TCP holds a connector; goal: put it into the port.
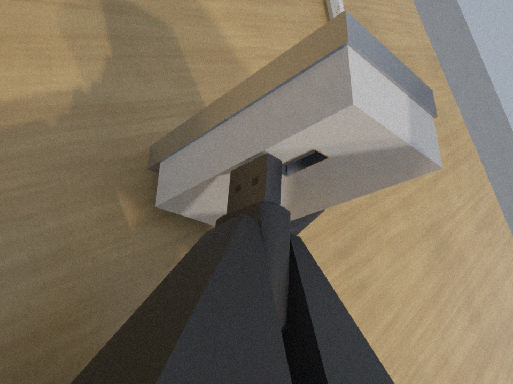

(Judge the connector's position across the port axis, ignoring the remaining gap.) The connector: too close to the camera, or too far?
Too close
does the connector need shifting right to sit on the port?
yes
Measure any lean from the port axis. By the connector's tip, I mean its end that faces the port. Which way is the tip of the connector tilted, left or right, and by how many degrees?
Right, 2.6 degrees
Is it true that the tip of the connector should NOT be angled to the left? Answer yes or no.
no
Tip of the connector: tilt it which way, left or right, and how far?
2.6° to the left
